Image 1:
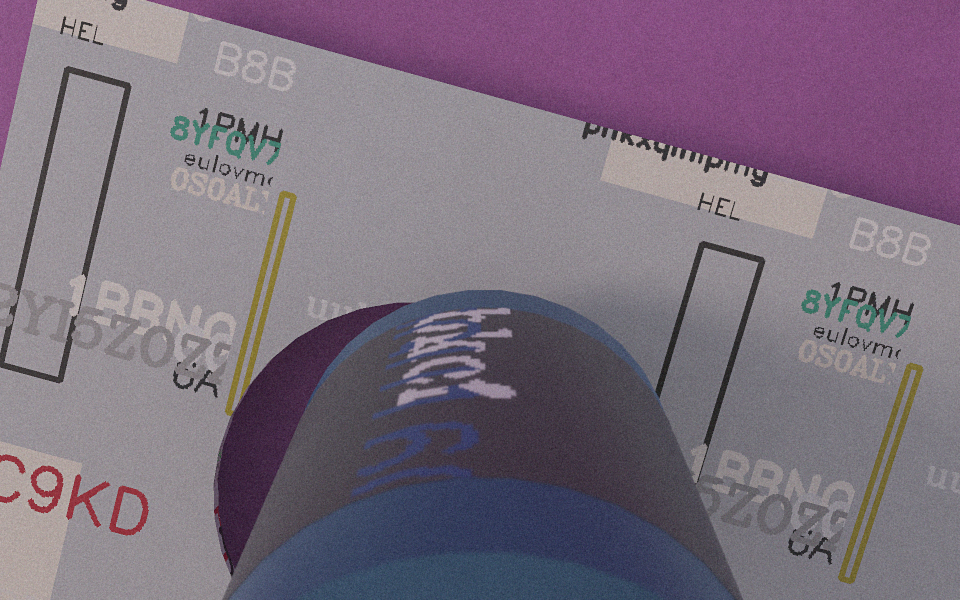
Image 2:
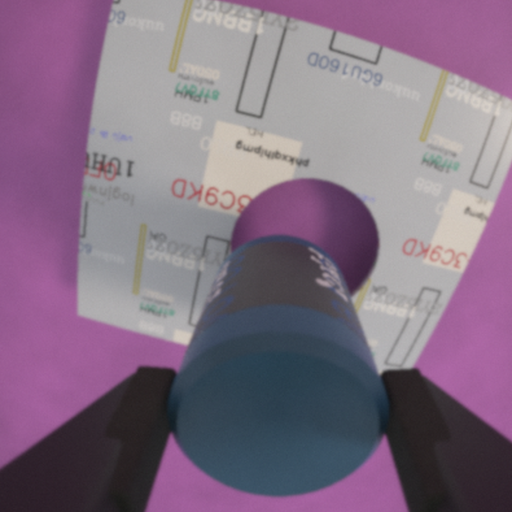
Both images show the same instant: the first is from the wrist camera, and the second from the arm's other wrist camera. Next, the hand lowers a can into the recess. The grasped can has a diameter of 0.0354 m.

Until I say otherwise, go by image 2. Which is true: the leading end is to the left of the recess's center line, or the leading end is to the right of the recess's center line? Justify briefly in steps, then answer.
Leading end at [279, 296], recess at [305, 251]
Gap along the axis ≈ 11.9 mm
Pushed straight in, it lands at [278, 274]
Its miss has a component of 28.3 px to the left
Scale that way ≈ 3.47 px/mm
Offset = 28.3 / 3.47 = 8.2 mm
=> left
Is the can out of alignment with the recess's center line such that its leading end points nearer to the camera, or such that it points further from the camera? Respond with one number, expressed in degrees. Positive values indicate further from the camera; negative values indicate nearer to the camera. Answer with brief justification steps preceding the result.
If it were straight, the can would be seen about 33° from end-on
It's seen about 24° from end-on
Its rear end leans 33 - 24 = 9° nearer to the camera, so its leading end points further from the camera
=> 9
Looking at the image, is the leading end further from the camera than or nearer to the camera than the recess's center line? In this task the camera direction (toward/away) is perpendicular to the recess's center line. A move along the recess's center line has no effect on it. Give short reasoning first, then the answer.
Image 2: leading end at [279, 296], recess at [305, 251]
Image 1: leading end at [484, 462], recess at [414, 502]
Let g be the gap along the axis, d the offset away from image 2's camera, and s the offset to the right in image 2
s ≈ -8.2 mm
In image 2 it looks 11.0 mm out along the axis: 0.45 g + 0.89 d + 0.07 s = 11.0
In image 1 it looks -5.2 mm out along the axis: 0.3 g - 0.91 d + 0.3 s = -5.2
Solving: g = 12.0 mm, d = 7.0 mm
=> further
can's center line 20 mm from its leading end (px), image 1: [483, 564]
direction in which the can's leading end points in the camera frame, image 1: [0.01, -0.27, 0.96]
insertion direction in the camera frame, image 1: [0.02, -0.12, 0.99]
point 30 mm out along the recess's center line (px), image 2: [314, 311]
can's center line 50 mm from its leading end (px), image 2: [278, 422]
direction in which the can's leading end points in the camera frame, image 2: [0.01, -0.27, 0.96]
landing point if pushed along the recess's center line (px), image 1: [485, 433]
